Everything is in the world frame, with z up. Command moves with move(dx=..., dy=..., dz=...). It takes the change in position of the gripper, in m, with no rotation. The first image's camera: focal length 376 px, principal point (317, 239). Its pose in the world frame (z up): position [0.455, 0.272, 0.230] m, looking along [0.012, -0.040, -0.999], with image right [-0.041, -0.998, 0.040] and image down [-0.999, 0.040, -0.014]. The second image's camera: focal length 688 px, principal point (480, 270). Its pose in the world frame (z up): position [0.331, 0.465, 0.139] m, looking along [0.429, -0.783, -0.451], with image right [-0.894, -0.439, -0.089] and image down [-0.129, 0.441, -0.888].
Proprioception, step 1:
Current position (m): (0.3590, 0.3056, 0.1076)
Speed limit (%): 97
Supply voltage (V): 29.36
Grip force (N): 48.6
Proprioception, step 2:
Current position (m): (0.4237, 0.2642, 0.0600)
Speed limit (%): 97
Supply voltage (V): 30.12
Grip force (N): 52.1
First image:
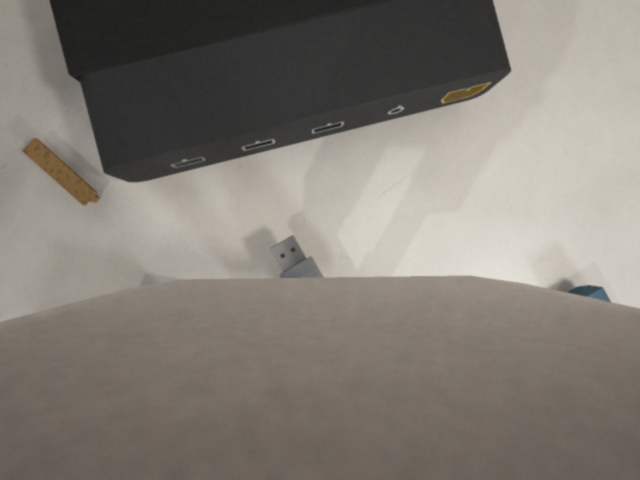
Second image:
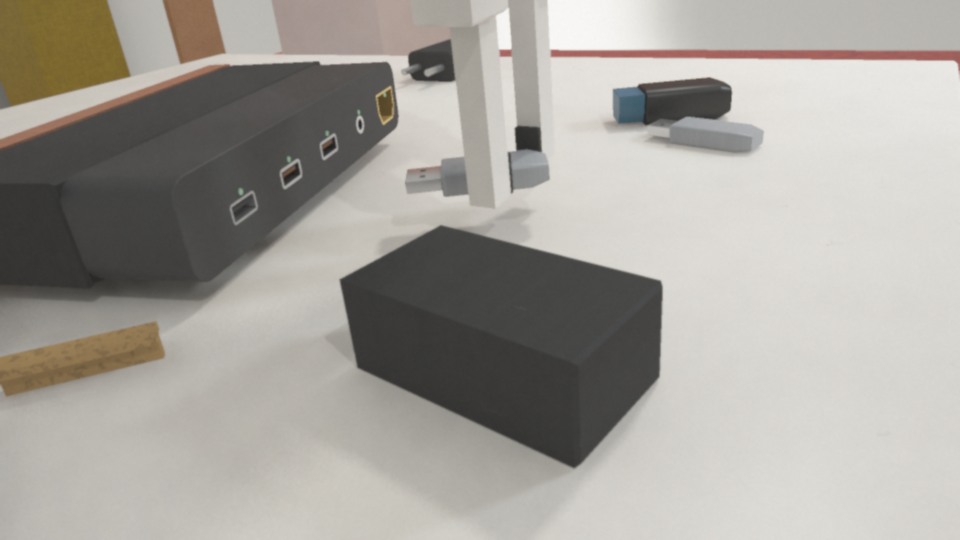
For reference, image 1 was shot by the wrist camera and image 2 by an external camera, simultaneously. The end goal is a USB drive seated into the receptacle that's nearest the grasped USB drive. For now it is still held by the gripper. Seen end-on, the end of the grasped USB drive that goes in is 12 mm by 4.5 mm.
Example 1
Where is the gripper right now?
(0.4237, 0.2642, 0.0600)
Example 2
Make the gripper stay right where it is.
move(dx=0.0000, dy=0.0000, dz=0.0000)
